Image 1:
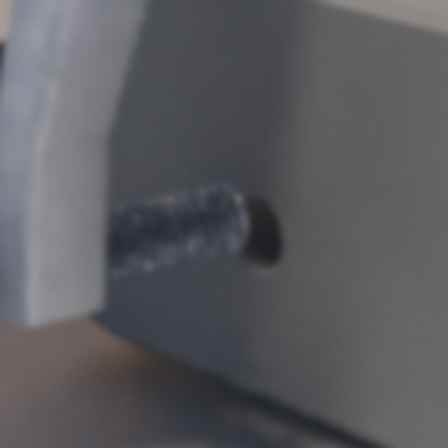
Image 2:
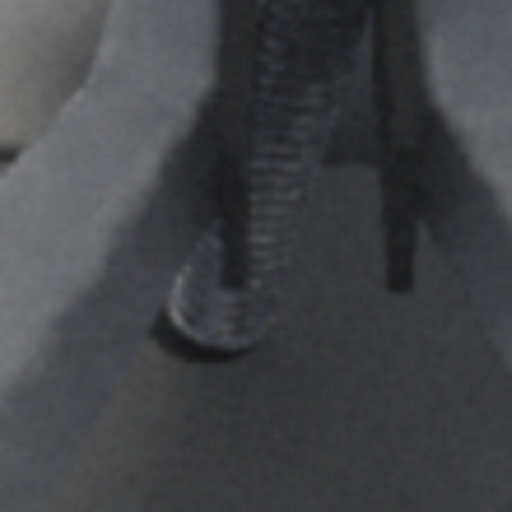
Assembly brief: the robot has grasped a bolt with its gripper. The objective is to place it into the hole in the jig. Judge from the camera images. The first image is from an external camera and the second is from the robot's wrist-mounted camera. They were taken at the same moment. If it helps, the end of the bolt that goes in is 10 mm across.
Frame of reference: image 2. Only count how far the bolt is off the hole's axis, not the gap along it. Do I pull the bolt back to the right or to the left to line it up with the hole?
left
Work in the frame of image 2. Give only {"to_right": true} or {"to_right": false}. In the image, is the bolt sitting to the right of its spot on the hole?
{"to_right": true}
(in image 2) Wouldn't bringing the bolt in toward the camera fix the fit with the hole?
No
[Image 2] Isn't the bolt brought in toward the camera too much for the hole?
Yes
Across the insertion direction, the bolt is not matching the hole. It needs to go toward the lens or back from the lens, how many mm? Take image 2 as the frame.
Back from the lens, 3 mm.
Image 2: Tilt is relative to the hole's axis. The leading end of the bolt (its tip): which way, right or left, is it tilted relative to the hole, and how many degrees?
Left, 15°
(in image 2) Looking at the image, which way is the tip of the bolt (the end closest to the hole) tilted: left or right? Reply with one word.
left
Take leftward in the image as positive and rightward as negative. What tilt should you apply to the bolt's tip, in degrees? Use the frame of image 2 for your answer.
-15°
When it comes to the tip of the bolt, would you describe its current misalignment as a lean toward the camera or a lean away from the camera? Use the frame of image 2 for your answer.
Toward
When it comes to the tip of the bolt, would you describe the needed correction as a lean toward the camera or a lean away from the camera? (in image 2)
Away
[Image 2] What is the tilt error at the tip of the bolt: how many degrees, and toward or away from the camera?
5° toward the camera
